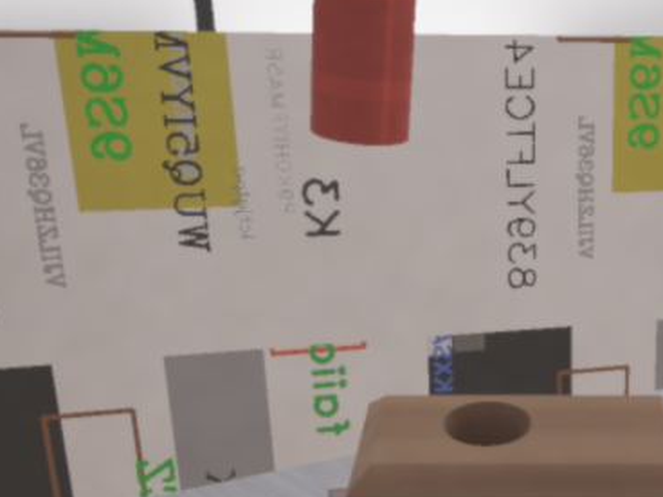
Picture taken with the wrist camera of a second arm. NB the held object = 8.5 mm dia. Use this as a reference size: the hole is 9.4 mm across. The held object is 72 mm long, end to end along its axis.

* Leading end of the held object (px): (359, 133)
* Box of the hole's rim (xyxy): [442, 401, 531, 446]
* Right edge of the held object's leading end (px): (408, 138)
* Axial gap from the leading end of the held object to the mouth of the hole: 30.5 mm
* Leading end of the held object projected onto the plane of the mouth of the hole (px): (387, 434)
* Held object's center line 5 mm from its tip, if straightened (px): (354, 73)
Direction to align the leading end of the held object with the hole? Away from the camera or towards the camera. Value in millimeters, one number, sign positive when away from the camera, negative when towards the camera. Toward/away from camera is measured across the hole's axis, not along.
1.2
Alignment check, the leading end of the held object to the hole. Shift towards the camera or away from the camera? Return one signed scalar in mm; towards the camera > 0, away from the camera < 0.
-1.2
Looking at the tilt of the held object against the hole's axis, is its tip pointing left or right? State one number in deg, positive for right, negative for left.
-7.4
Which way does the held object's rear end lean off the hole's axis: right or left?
Right
